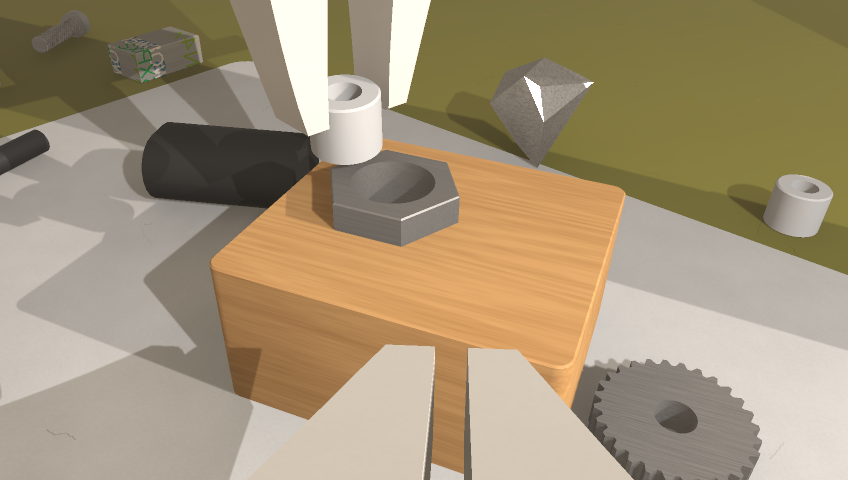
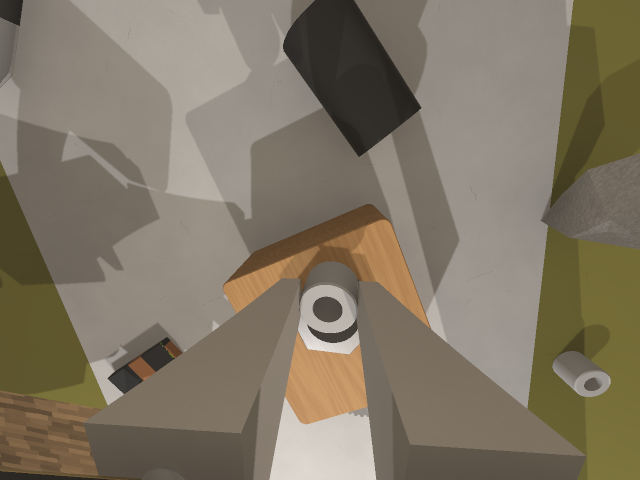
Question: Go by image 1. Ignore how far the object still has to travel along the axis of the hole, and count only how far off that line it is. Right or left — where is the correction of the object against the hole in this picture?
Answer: Right
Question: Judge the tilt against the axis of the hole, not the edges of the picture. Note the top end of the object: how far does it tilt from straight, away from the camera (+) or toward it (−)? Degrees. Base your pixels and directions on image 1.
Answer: -7°
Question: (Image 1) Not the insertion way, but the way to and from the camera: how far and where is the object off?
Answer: 14.4 mm too far from the camera
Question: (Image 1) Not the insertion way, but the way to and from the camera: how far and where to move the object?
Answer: 14.4 mm closer to the camera
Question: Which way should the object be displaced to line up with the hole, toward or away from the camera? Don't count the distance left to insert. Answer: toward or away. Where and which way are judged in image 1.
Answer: toward
